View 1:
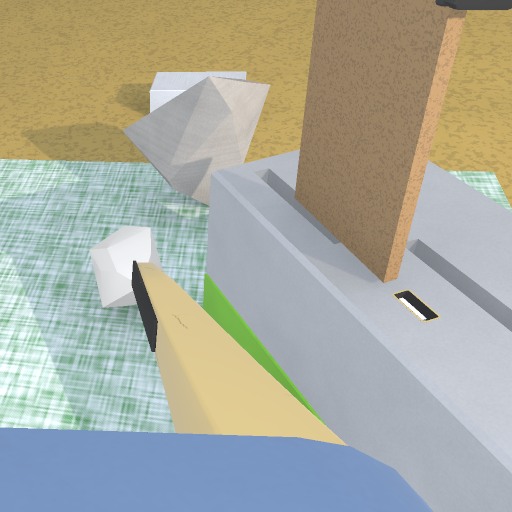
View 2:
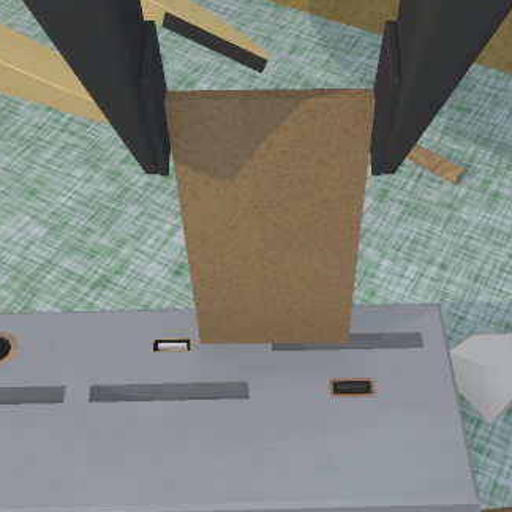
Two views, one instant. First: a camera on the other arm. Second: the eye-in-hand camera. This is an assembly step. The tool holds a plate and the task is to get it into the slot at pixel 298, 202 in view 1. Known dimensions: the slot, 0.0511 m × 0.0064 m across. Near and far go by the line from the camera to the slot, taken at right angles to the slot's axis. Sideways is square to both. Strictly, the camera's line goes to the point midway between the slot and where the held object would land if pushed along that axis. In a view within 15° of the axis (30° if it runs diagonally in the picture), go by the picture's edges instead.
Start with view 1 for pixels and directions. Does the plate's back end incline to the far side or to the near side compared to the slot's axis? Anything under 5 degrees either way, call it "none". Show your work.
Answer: If it were straight, the plate would be seen about 55° from end-on
It's seen about 53° from end-on
Its back end leans 55 - 53 = 2° to the near side, so its tip points to the far side
Answer: none
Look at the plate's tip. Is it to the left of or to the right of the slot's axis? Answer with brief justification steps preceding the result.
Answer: Tip at (341, 235), slot at (298, 202)
Gap along the axis ≈ 2.2 mm
Pushed straight in, it lands at (340, 240)
Its miss has a component of 47.3 px right
Scale that way ≈ 3.17 px/mm
Offset = 47.3 / 3.17 = 14.9 mm
Answer: Right
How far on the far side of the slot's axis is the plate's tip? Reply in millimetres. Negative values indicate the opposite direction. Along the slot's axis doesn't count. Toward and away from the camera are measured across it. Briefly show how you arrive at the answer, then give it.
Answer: View 1: tip at (341, 235), slot at (298, 202)
View 2: tip at (274, 338), slot at (347, 341)
Let g be the gap along the axis, d the offset away from view 1's camera, and s the offset to the right in view 1
s ≈ 14.9 mm
In view 1 it looks -9.1 mm out along the axis: 0.84 g + 0.54 d - 0.02 s = -9.1
In view 2 it looks -24.2 mm across the axis (right is positive): 0.9 d - 0.44 s = -24.2
Solving: g = 2.1 mm, d = -19.6 mm
Answer: -19.6
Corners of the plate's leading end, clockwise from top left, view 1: (294, 198), (306, 195), (397, 279), (383, 283)
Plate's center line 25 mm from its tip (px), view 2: (273, 289)
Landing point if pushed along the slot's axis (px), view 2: (274, 341)
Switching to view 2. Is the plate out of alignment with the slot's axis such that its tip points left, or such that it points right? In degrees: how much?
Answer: 1 degree right
